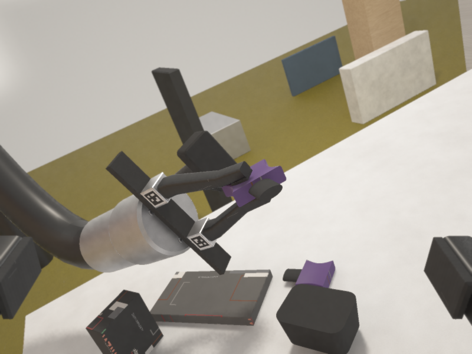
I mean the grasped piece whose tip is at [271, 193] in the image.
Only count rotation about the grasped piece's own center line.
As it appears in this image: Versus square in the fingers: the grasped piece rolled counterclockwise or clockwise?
Clockwise
